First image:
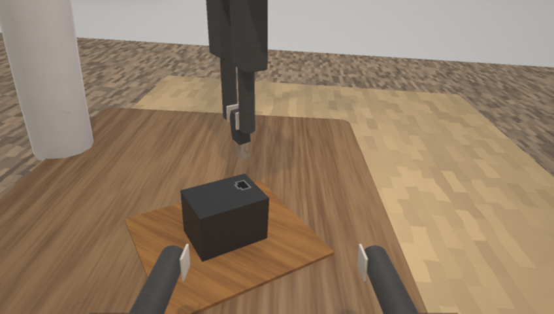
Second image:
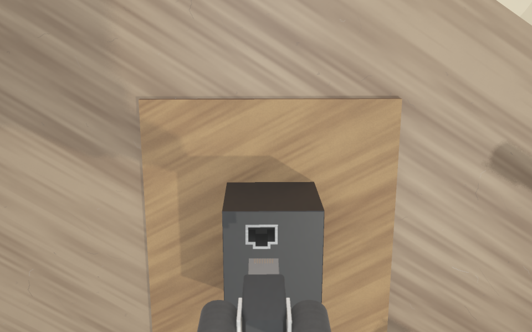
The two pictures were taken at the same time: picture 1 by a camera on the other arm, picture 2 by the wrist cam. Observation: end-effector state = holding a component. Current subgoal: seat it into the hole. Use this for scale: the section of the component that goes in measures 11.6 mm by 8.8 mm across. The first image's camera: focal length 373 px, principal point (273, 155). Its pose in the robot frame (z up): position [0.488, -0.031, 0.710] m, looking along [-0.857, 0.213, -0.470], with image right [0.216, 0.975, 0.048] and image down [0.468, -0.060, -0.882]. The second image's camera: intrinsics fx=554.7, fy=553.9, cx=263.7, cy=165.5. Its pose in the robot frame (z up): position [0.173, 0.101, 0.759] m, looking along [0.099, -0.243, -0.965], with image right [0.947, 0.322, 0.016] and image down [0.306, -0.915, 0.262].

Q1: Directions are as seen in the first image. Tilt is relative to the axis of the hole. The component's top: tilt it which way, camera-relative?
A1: Away from the camera.

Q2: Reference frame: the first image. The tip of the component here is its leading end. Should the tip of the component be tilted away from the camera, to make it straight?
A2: No

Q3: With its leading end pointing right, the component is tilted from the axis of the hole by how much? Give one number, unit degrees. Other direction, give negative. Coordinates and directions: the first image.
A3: 5

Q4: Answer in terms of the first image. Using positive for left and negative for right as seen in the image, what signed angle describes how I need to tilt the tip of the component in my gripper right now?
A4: 5°
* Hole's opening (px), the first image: (243, 185)
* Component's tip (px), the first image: (242, 155)
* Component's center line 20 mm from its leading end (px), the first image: (240, 134)
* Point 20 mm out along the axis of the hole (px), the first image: (243, 165)
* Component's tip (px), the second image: (263, 265)
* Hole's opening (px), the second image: (261, 234)
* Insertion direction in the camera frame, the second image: [-0.02, -0.26, 0.96]
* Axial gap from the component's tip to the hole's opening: 30 mm
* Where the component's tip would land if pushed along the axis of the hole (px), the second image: (262, 235)
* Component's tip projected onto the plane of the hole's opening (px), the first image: (242, 185)
